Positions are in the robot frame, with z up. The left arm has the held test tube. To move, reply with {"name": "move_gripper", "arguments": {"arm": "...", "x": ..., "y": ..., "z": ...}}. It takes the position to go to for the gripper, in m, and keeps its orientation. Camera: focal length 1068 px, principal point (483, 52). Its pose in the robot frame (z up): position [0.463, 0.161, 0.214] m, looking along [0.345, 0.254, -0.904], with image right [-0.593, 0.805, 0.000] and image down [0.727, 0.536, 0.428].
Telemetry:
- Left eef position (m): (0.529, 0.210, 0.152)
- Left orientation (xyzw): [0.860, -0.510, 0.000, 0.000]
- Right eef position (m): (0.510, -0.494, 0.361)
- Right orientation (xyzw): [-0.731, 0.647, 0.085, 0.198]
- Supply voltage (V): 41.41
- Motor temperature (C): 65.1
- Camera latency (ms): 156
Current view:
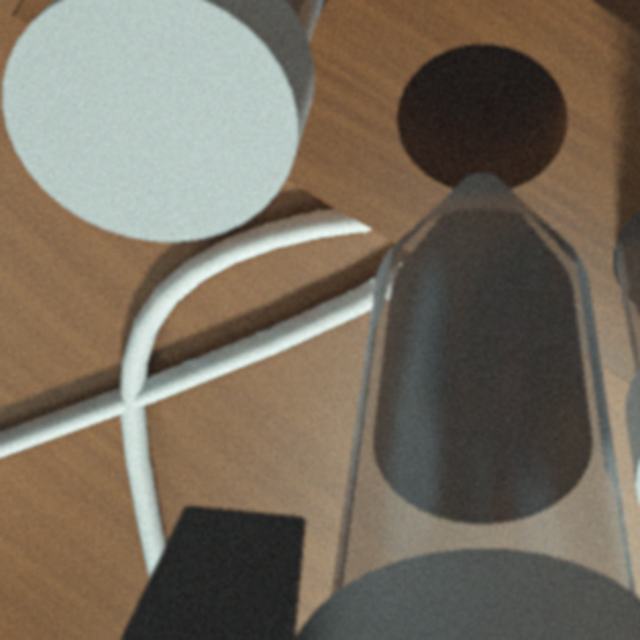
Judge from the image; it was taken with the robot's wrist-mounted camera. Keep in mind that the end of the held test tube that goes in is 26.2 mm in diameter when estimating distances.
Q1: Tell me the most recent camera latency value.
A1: 156 ms
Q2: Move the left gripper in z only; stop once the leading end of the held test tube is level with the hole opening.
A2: {"name": "move_gripper", "arguments": {"arm": "left", "x": 0.529, "y": 0.210, "z": 0.132}}
